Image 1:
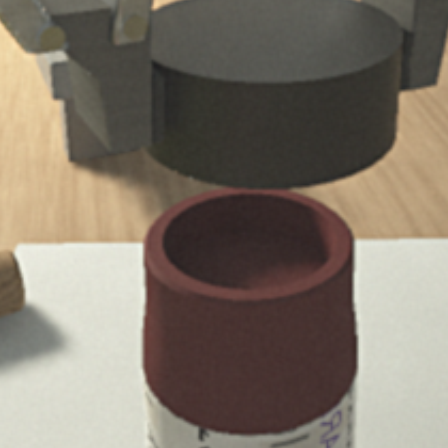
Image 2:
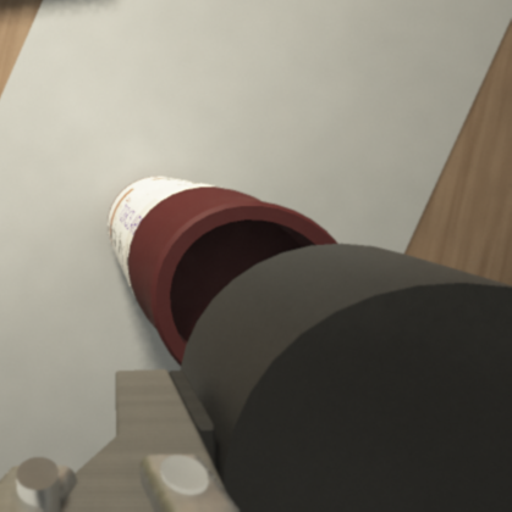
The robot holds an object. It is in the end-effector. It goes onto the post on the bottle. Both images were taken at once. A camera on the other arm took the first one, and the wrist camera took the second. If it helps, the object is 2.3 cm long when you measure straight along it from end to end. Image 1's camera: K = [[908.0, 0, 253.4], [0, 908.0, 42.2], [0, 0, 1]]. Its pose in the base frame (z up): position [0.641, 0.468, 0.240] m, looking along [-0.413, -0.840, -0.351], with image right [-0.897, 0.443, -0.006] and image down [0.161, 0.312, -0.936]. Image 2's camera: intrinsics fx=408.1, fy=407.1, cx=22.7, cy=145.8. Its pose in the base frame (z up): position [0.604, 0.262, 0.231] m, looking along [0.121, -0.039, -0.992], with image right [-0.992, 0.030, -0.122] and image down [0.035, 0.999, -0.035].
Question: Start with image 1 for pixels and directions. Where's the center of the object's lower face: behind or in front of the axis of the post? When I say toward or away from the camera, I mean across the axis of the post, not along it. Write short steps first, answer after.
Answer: Image 1: leading end at [267, 125], post at [249, 237]
Image 2: leading end at [347, 407], post at [255, 301]
Let g be the gap along the axis, d the offset away from image 1's camera, and s the offset to the right in image 1
s ≈ 4.3 mm
In image 1 it looks 24.2 mm out along the axis: 0.84 g + 0.54 d - 0.01 s = 24.2
In image 2 it looks 4.6 mm across the axis (down is positive): -0.97 d - 0.23 s = 4.6
Solving: g = 32.6 mm, d = -5.8 mm
Final answer: in front
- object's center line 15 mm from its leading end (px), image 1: [267, 62]
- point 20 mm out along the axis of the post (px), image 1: [248, 162]
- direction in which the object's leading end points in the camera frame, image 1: [0.00, 0.93, 0.36]
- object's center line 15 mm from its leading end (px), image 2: [420, 474]
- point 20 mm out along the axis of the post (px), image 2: [298, 335]
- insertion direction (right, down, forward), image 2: [0.12, 0.04, 0.99]
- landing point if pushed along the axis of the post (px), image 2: [262, 330]
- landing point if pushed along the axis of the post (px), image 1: [267, 250]
